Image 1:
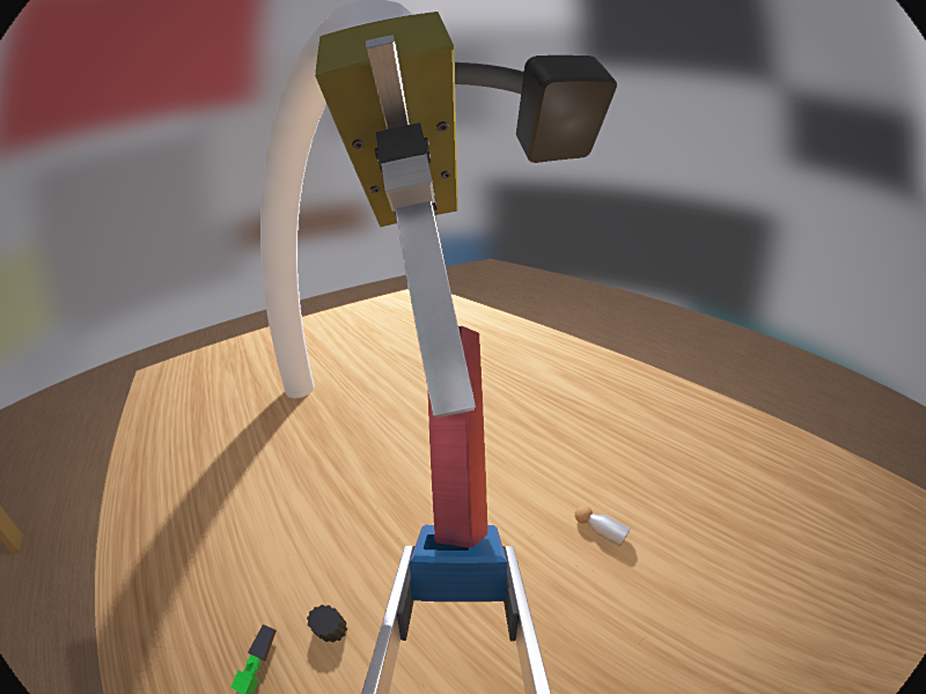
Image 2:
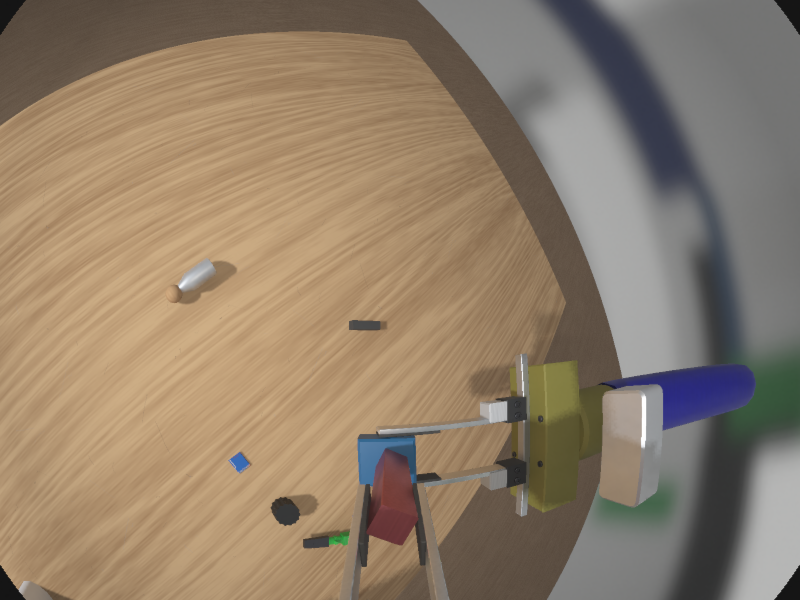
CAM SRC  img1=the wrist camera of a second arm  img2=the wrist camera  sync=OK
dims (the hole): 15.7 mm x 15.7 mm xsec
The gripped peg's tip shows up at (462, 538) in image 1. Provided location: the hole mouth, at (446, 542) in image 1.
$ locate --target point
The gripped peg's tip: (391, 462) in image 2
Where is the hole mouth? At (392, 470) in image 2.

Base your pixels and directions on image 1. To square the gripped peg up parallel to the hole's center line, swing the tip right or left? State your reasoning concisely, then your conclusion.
Tip at (462, 538)
30 mm back along its center line: (458, 459)
If it were straight, that would be at (462, 459)
The difference has a component of 3.6 px left
At about 2.86 px/mm, that's 3.6 / 2.86 = 1.3 mm
Its tail end leans asin(1.3 / 30) = 2° that way, so its tip points right
Answer: left

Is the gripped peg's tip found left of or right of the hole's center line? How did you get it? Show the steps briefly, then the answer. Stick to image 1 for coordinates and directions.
Tip at (462, 538), hole at (446, 542)
Gap along the axis ≈ 1.5 mm
Pushed straight in, it lands at (462, 541)
Its miss has a component of 15.4 px right
Scale that way ≈ 2.77 px/mm
Offset = 15.4 / 2.77 = 5.6 mm
Answer: right

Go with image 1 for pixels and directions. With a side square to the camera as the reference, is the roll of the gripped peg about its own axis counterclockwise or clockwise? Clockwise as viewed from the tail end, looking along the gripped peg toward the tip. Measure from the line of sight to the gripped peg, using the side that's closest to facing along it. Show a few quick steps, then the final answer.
Across its tip, its midline runs from (444, 535) to (480, 540)
Square to the camera, that would run from (441, 538) to (482, 537)
So it's rolled about 27° clockwise
Answer: clockwise

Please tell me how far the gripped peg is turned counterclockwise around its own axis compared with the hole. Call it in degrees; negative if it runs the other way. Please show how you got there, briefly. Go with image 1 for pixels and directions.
Across its tip, its midline runs from (444, 535) to (480, 540)
Matched to the hole, that would run from (441, 538) to (482, 537)
So it's rolled about 26° clockwise
Answer: -26

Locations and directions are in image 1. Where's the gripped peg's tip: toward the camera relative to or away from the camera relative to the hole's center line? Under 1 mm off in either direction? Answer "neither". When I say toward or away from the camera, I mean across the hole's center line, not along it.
neither

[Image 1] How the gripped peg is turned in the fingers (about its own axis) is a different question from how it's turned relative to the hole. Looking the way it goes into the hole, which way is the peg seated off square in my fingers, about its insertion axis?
Clockwise

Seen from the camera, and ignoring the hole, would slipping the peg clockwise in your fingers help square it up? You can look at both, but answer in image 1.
No
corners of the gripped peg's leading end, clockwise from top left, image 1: (434, 542), (453, 529), (488, 533), (472, 548)
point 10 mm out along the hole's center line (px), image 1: (446, 517)
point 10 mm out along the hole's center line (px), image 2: (392, 475)
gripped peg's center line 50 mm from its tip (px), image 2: (391, 497)
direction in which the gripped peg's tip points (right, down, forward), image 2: [-0.03, 0.20, 0.98]
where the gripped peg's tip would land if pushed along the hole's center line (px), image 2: (391, 461)

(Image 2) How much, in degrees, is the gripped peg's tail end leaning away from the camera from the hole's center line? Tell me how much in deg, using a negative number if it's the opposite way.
2

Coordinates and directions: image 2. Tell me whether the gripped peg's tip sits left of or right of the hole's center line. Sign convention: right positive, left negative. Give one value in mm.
-0.4
